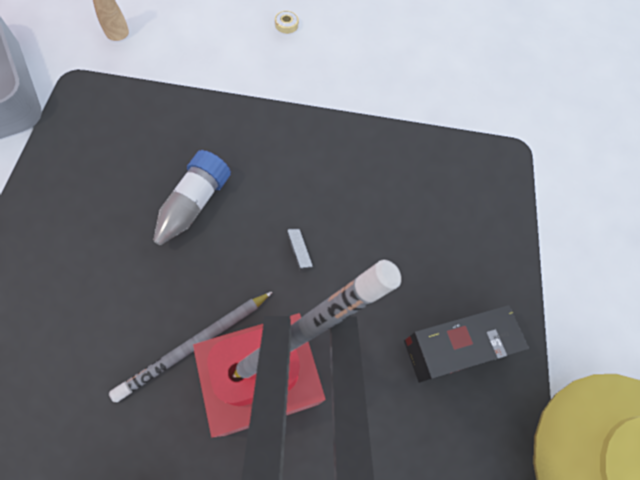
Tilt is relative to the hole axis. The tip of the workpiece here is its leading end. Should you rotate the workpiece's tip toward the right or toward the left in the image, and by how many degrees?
Toward the right, 25°
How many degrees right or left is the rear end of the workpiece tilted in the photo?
25° right.
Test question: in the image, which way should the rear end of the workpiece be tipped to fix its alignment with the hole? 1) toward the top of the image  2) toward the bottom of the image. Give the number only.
2
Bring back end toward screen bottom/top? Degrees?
Toward screen bottom, 7°
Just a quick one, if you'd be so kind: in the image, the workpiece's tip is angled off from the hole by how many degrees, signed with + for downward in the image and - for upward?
+7°
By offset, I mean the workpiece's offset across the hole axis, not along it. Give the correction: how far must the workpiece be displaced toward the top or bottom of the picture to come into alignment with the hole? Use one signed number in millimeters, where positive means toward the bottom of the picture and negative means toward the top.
-1.7 mm
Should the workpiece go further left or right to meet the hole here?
right
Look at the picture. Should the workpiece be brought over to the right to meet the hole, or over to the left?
right
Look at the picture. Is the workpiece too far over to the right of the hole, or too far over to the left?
left
